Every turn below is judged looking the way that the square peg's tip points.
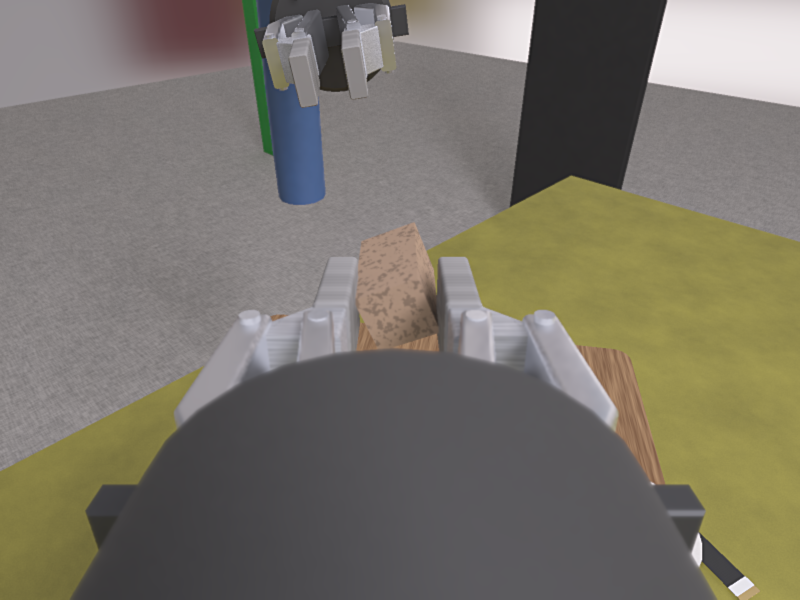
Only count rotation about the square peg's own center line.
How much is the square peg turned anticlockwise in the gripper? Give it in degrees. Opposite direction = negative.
21
